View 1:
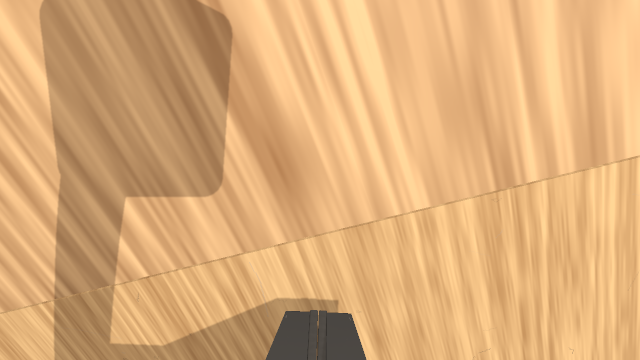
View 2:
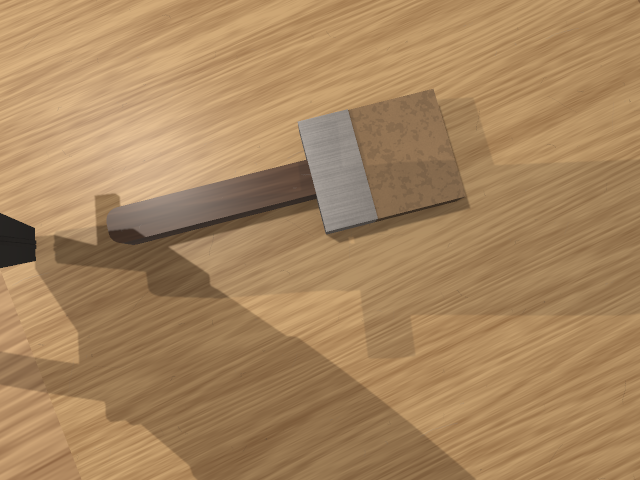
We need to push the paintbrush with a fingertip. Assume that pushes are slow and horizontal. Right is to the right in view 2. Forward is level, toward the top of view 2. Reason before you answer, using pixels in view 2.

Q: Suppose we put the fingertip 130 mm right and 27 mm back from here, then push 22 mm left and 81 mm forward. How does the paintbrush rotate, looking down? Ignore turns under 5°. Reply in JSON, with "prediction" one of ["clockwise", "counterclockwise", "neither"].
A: Center of mass: (320, 177)
Path: (285, 300) to (243, 141)
Looking along the push, its line passes 33 mm left of the center of mass.
Pushing on the left turns it clockwise.
Answer: {"prediction": "clockwise"}
